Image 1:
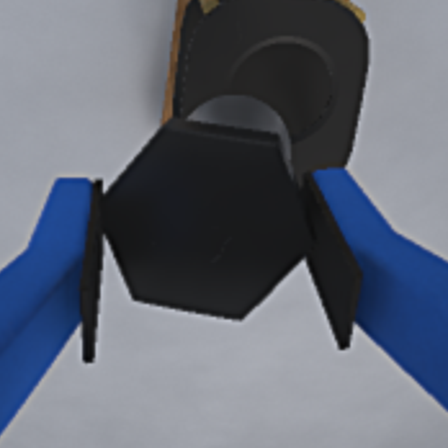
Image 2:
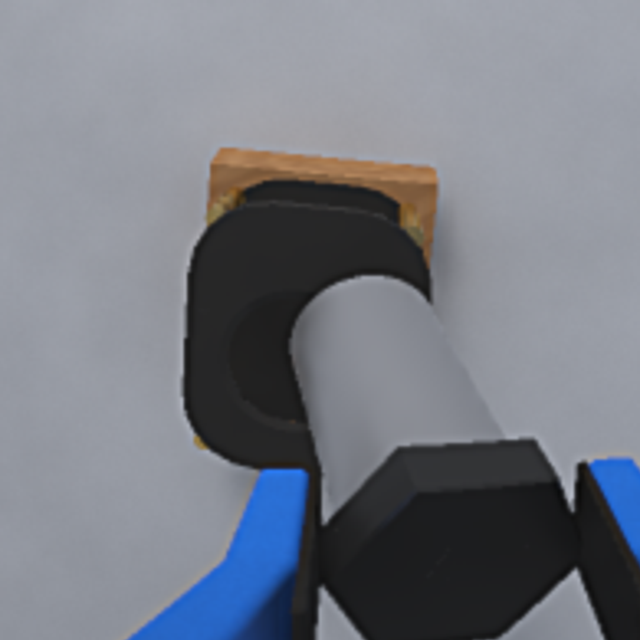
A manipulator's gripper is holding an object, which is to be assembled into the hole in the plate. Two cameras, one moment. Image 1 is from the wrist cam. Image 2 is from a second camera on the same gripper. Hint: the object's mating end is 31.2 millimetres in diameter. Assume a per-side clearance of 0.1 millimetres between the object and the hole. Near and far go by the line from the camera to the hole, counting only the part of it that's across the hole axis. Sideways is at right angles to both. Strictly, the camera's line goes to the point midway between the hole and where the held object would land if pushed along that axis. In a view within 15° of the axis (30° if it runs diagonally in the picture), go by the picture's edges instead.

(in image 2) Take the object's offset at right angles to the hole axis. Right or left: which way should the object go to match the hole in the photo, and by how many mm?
Left, 14.3 mm
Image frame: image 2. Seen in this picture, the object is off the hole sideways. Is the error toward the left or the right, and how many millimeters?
Toward the right, 14.3 mm
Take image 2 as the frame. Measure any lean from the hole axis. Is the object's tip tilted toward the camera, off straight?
Yes.
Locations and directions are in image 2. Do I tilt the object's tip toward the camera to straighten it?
No.
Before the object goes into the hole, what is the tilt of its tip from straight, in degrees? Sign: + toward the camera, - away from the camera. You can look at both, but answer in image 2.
+11°
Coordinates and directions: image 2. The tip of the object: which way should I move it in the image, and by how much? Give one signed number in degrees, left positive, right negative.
-14°
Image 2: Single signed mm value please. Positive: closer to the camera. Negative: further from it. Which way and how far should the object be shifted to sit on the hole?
-12.8
